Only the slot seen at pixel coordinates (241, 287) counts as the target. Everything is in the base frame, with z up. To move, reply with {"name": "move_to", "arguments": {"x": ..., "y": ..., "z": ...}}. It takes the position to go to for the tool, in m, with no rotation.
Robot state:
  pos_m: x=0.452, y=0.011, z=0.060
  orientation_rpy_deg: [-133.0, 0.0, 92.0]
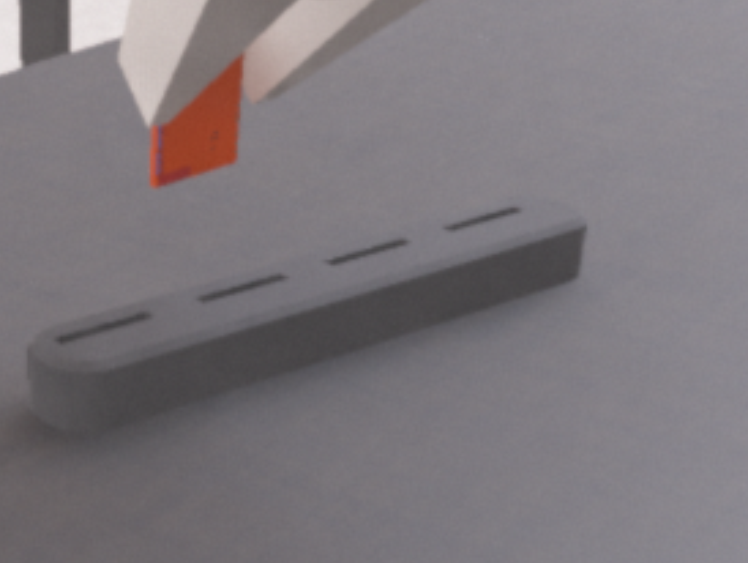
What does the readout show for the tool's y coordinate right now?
0.011
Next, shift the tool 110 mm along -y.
{"name": "move_to", "arguments": {"x": 0.452, "y": -0.099, "z": 0.060}}
